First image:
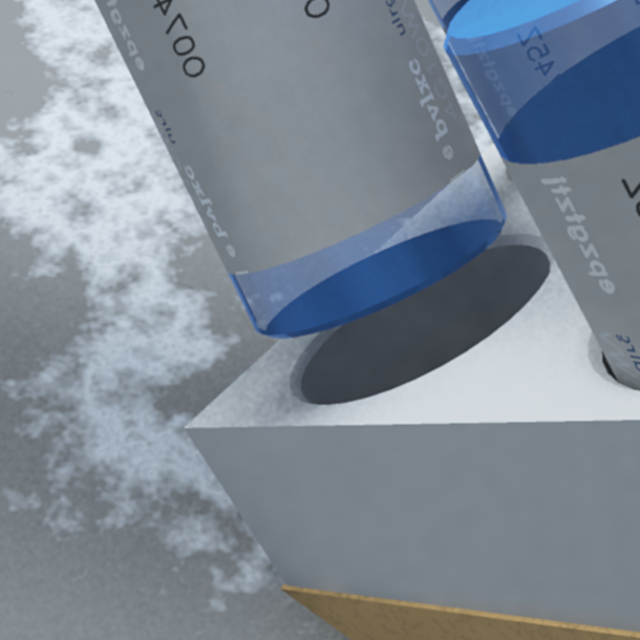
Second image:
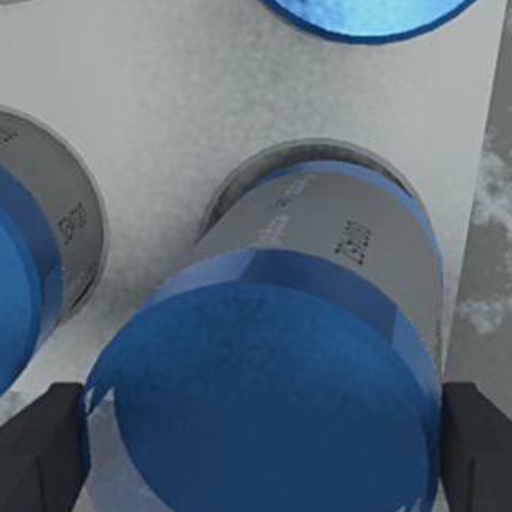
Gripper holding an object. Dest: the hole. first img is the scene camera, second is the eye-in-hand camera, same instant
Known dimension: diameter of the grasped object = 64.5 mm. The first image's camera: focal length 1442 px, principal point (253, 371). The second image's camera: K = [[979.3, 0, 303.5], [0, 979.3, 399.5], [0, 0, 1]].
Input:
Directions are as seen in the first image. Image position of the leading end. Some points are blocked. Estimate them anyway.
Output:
(382, 277)
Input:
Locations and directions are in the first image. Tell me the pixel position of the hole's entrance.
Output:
(418, 315)
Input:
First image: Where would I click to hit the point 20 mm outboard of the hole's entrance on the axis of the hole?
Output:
(378, 246)
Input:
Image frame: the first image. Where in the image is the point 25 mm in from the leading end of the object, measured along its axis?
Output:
(337, 181)
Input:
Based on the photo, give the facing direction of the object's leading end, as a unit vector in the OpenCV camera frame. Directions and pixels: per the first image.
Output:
[0.43, 0.87, 0.23]
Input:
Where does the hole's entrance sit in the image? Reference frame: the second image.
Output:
(315, 260)
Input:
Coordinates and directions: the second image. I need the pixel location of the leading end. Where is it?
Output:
(327, 275)
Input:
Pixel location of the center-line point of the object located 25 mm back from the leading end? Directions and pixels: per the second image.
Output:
(316, 302)
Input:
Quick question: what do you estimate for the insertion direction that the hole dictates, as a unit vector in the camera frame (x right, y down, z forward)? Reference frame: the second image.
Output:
[0.00, -0.39, 0.92]
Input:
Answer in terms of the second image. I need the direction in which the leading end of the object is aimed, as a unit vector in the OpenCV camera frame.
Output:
[0.13, -0.40, 0.91]
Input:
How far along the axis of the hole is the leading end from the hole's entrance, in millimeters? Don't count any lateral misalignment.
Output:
13.5 mm
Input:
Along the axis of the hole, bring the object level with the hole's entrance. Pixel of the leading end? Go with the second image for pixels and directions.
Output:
(326, 263)
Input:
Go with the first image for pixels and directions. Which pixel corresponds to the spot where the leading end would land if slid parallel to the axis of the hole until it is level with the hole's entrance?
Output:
(408, 323)
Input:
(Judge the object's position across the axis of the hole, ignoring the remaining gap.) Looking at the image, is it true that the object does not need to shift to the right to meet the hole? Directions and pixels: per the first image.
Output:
No
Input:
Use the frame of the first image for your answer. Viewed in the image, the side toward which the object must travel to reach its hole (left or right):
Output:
Right
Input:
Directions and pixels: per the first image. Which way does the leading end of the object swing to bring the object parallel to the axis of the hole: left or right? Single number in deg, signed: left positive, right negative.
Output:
-5
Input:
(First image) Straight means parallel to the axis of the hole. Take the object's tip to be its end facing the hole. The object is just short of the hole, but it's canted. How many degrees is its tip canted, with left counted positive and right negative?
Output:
+5°
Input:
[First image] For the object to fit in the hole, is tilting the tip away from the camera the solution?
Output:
Yes
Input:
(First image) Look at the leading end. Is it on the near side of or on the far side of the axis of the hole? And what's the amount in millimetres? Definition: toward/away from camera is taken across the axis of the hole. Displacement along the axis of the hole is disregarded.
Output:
1.7 mm to the near side
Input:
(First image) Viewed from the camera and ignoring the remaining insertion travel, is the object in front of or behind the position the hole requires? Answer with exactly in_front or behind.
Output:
in_front
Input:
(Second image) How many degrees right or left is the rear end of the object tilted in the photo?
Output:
8° left.
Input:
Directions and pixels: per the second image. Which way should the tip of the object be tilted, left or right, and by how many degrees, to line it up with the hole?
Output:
Left, 8 degrees
